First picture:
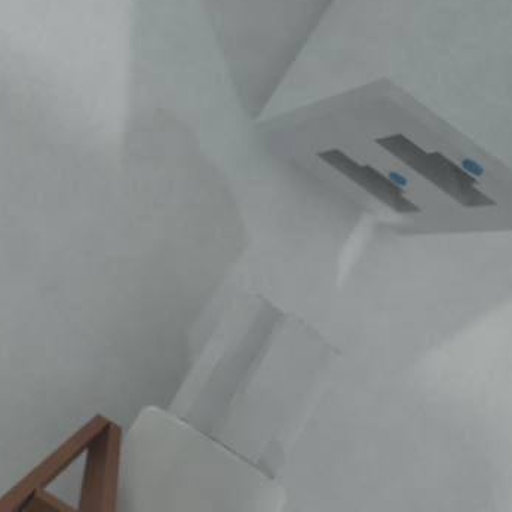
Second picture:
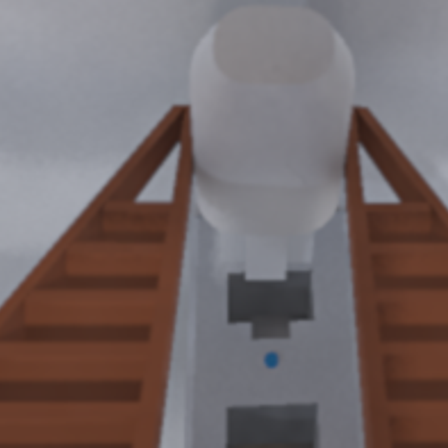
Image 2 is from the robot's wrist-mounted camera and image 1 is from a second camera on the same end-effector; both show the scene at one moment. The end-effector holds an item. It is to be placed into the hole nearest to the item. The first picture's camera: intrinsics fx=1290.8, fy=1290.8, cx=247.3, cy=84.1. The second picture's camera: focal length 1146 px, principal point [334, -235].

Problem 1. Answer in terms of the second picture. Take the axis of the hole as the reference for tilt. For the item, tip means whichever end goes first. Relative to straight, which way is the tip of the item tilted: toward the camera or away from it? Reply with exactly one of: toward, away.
away

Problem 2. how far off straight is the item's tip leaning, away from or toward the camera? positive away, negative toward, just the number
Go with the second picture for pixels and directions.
+3°

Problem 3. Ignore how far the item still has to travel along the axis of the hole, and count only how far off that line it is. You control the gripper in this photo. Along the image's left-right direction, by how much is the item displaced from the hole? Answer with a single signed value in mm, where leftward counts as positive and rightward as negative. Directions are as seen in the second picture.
+0.8 mm

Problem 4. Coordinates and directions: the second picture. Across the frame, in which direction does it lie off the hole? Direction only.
left
